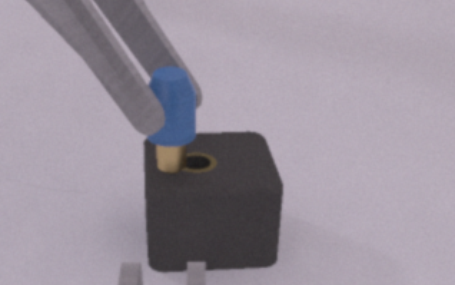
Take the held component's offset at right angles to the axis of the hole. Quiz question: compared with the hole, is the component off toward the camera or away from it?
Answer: Toward it
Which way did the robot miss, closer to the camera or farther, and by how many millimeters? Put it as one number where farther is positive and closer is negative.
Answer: -8.2 mm
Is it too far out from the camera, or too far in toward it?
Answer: Too far in toward the camera, 8.2 mm.
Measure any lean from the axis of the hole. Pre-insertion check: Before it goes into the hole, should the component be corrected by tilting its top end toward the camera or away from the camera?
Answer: Its top end should be tilted 3° away from the camera.
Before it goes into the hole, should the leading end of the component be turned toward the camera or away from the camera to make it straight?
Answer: toward
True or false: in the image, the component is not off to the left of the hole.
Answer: False
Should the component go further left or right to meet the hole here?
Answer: right
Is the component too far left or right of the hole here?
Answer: left
